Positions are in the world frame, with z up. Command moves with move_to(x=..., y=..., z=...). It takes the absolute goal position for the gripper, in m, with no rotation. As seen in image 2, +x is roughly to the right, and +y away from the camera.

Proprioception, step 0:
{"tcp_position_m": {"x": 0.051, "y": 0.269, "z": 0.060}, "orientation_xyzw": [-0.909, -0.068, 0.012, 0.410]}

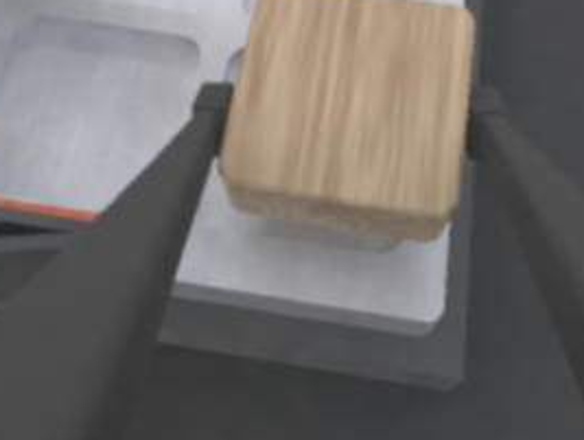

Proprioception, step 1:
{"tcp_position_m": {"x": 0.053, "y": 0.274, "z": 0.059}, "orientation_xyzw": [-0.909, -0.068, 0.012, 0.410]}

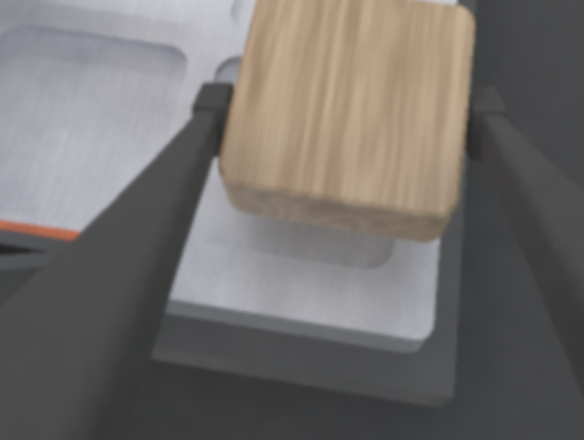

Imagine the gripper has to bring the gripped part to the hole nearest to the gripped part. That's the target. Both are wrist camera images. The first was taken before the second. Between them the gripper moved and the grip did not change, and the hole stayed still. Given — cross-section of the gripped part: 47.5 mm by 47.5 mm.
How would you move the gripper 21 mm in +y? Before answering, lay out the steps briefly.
Now at {"x": 0.053, "y": 0.274, "z": 0.059}
Move by {"x": 0.000, "y": 0.021, "z": 0.000}
x: 0.053 + 0.000 = 0.053
y: 0.274 + 0.021 = 0.295
z: 0.059 + 0.000 = 0.059
So: move_to(x=0.053, y=0.295, z=0.059)
